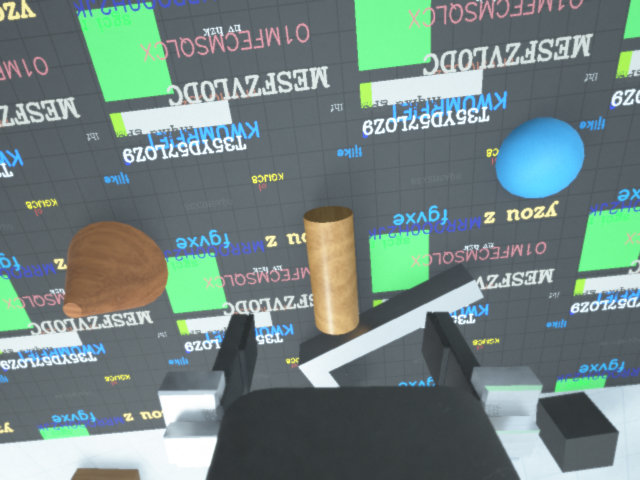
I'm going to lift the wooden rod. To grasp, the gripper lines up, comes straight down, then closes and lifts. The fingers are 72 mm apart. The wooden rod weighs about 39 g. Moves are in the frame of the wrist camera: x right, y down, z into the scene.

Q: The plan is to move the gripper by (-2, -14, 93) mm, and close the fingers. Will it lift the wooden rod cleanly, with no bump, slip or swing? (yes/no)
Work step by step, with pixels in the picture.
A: Open fingertips: (276, 278) and (381, 276)
Their height above the table: 17 mm
Way in: clear.
The fingers overlap it by 15 mm from their tips.
Width at the pads: 31 mm
Once gripped, the pads press on it about 5° from head-on.
Weight: about 39 g
Center of mass: (332, 270), 5 mm horizontally from the middle of where it's gripped
The pads can hold that.
Answer: yes

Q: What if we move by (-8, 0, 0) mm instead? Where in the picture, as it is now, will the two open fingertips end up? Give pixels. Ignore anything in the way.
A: (237, 333) and (404, 331)
